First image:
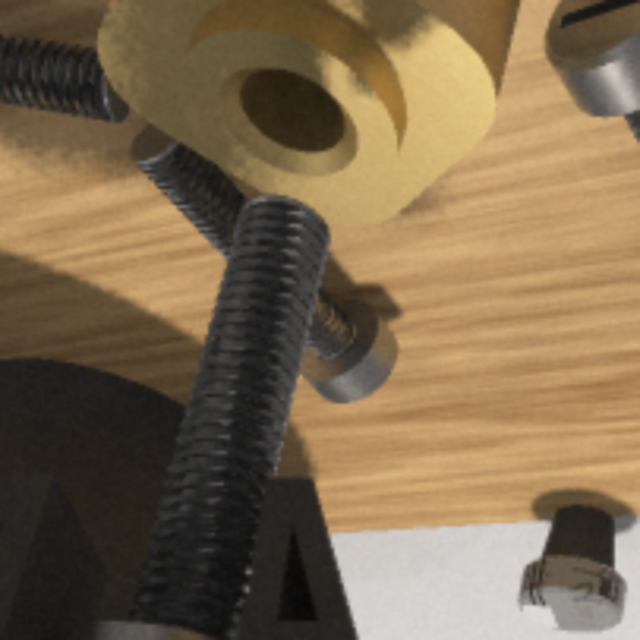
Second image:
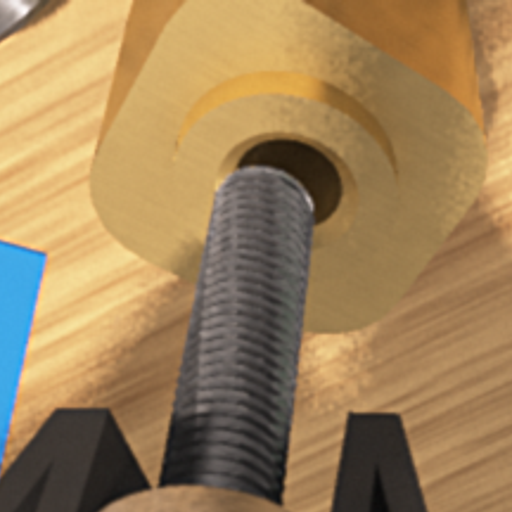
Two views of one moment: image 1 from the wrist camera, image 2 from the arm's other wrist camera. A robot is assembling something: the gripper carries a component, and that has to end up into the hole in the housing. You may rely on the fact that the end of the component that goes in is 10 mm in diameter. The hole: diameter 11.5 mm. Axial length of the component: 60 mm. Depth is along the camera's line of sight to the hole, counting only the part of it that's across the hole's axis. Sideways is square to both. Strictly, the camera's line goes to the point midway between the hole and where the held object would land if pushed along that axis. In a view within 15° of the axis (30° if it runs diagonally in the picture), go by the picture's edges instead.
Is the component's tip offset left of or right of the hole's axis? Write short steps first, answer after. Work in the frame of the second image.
Tip at (265, 206), hole at (288, 194)
Gap along the axis ≈ 9.6 mm
Pushed straight in, it lands at (269, 157)
Its miss has a component of 22.0 px left
Scale that way ≈ 9.7 px/mm
Offset = 22.0 / 9.7 = 2.3 mm
So: left
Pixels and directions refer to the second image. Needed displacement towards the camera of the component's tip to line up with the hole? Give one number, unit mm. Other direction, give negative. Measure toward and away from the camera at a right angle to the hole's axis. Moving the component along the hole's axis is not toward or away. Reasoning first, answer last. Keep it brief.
The second image: tip at (265, 206), hole at (288, 194)
The first image: tip at (286, 224), hole at (289, 124)
Let g be the gap along the axis, d the offset away from the second image's camera, and s the offset to the right in the second image
s ≈ -2.3 mm
In the second image it looks 1.5 mm out along the axis: 0.53 g + 0.85 d + 0.01 s = 1.5
In the first image it looks 9.7 mm out along the axis: 0.75 g - 0.65 d + 0.1 s = 9.7
Solving: g = 9.6 mm, d = -4.2 mm
So: -4.2
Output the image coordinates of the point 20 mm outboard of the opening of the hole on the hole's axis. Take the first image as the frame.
(241, 271)
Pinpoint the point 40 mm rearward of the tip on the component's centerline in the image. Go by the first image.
(202, 552)
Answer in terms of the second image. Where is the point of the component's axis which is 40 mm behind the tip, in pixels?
(224, 473)
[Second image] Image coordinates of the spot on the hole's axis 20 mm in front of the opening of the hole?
(282, 302)
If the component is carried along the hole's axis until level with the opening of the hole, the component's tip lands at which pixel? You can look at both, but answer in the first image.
(307, 157)
